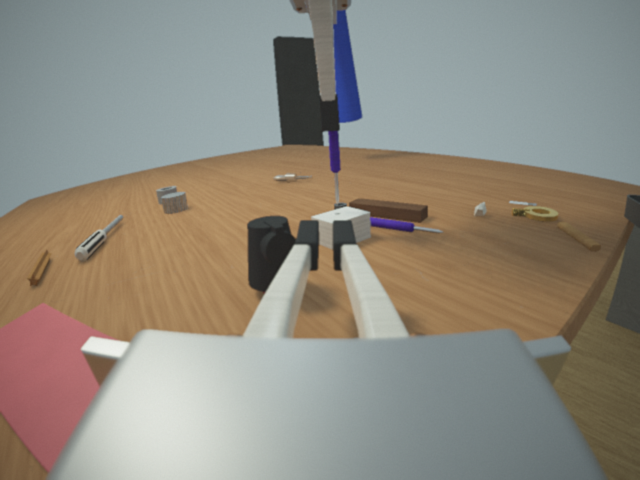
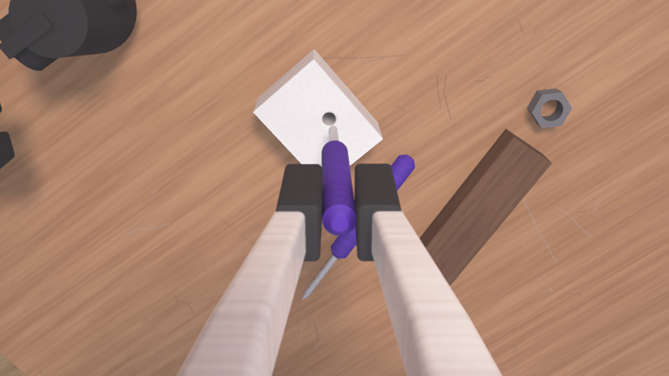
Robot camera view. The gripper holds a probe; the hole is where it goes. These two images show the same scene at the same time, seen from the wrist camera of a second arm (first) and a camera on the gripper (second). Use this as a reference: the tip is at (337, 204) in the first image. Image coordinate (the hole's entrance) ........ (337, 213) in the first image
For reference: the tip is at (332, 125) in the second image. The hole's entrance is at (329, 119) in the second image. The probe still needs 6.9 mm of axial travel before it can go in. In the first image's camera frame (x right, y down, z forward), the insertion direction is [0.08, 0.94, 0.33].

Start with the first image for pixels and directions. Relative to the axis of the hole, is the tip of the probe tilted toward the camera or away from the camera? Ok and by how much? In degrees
0°
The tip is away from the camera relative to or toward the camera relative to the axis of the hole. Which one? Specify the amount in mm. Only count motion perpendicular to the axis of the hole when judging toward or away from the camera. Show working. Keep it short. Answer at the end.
The first image: tip at (337, 204), hole at (337, 213)
The second image: tip at (332, 125), hole at (329, 119)
Let g be the gap along the axis, d the offset away from the first image's camera, and s the offset to the right in the first image
s ≈ 0.3 mm
In the first image it looks 6.9 mm out along the axis: 0.96 g + 0.28 d = 6.9
In the second image it looks 1.1 mm across the axis (right is positive): 1.0 d - 0.02 s = 1.1
Solving: g = 6.9 mm, d = 1.1 mm
So: 1.1 mm away
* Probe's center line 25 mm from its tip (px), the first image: (335, 172)
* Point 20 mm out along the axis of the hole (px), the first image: (336, 188)
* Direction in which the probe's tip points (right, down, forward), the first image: [0.06, 0.94, 0.33]
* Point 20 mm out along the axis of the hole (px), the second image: (330, 136)
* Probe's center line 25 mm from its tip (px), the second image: (334, 150)
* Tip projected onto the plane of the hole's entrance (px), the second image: (332, 120)
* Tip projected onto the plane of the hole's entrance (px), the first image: (338, 212)
